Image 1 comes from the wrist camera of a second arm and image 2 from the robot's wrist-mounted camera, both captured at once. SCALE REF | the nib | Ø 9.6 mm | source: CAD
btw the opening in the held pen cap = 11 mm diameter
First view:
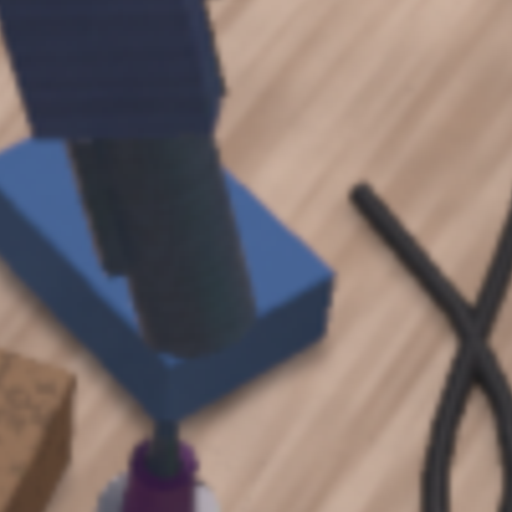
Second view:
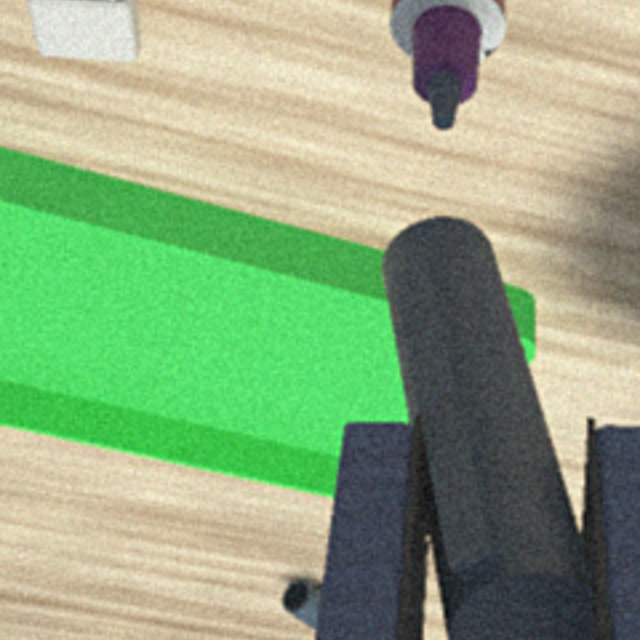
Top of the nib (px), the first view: (167, 428)
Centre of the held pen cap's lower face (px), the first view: (199, 322)
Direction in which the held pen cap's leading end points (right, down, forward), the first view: [0.23, 0.80, 0.56]
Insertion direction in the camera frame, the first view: [-0.04, 0.65, 0.76]
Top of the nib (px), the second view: (443, 123)
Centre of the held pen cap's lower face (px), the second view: (437, 262)
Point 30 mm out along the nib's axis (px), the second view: (434, 317)
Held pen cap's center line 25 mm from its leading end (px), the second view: (471, 399)
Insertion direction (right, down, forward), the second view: [0.05, -0.77, 0.63]
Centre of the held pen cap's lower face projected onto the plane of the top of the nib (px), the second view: (443, 135)
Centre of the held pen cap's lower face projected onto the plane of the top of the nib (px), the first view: (187, 431)

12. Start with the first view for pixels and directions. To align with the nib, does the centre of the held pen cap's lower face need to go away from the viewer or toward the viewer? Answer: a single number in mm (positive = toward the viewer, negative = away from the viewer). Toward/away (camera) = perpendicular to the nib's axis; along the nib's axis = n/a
0

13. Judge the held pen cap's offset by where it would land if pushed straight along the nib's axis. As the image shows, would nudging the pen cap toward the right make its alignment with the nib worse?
Yes

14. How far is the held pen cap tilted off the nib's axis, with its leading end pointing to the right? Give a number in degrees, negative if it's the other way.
17.1

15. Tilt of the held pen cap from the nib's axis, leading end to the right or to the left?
Right

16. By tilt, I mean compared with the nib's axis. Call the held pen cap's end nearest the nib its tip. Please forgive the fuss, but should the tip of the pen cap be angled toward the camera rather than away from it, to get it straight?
No

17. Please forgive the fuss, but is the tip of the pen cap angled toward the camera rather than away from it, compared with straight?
Yes

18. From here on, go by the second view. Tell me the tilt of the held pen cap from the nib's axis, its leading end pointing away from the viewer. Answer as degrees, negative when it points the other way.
18.9

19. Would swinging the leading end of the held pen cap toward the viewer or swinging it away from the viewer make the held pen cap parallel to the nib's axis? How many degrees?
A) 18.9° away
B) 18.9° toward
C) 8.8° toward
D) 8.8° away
B
